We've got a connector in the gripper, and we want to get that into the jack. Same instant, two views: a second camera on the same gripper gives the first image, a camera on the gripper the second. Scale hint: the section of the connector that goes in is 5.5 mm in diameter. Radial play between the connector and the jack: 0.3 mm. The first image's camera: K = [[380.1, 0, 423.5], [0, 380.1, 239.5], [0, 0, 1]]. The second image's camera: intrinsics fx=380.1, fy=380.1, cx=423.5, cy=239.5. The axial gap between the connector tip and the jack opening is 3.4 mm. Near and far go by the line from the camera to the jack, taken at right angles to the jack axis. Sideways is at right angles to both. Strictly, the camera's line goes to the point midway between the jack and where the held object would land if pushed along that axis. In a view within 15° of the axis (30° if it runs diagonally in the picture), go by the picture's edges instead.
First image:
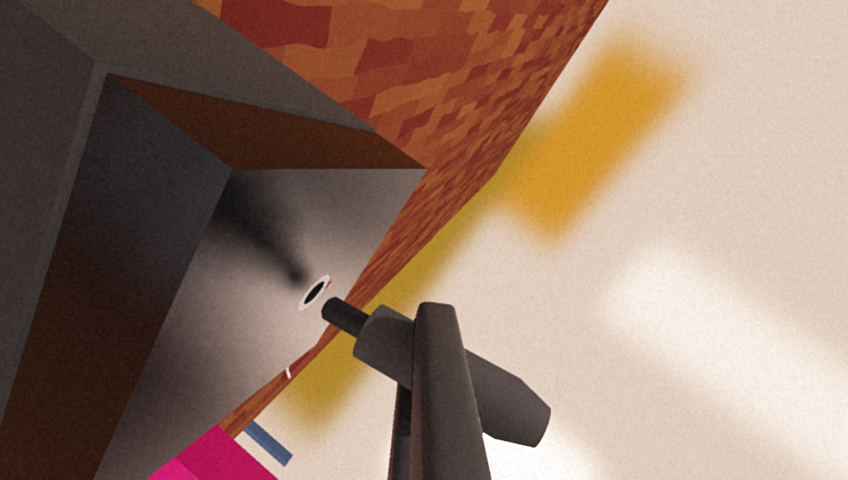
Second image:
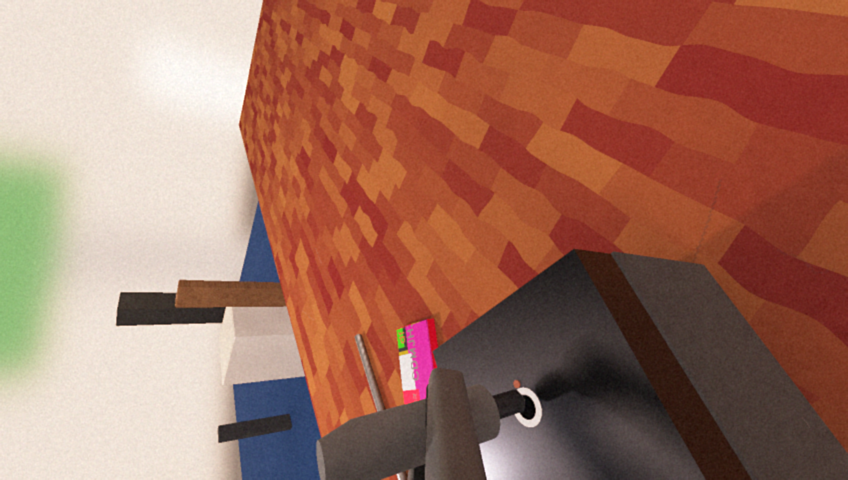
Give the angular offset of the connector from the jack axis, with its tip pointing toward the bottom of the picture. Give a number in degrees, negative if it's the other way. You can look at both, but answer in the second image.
-4
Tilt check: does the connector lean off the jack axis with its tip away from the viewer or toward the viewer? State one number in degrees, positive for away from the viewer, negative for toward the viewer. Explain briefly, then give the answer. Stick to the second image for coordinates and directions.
If it were straight, the connector would be seen about 43° from end-on
It's seen about 54° from end-on
Its back end leans 54 - 43 = 11° away from the viewer, so its tip points toward the viewer
Answer: -11
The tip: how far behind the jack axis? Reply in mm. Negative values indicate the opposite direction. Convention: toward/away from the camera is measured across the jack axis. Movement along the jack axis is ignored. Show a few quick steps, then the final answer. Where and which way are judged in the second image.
The second image: tip at x=519, y=399, jack at x=526, y=407
The first image: tip at x=326, y=306, jack at x=314, y=292
Let g be the gap along the axis, d the offset away from the second image's camera, and s the offset downward in the second image
s ≈ -1.9 mm
In the second image it looks 1.0 mm out along the axis: 0.67 g + 0.74 d + 0.01 s = 1.0
In the first image it looks 3.9 mm out along the axis: 0.97 g - 0.12 d - 0.23 s = 3.9
Solving: g = 3.4 mm, d = -1.7 mm
Answer: -1.7
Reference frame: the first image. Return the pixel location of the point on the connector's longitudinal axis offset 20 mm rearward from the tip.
x=406, y=351
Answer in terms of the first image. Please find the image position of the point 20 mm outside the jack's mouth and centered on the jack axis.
x=387, y=351
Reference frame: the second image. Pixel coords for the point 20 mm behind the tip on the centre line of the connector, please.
x=451, y=421
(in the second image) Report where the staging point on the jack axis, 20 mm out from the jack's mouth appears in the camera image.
x=468, y=421
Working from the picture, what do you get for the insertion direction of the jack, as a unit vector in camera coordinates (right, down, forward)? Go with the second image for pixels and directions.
[0.81, 0.09, 0.57]
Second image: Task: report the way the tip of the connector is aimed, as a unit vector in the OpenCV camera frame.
[0.89, -0.05, 0.45]
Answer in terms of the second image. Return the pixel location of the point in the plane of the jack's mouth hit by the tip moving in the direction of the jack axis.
x=528, y=397
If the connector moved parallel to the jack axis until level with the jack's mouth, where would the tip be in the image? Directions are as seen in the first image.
x=314, y=296
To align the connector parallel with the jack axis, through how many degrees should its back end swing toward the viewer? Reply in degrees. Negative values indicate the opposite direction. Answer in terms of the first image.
-8
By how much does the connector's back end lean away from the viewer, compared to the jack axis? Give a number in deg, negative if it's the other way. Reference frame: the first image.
-8
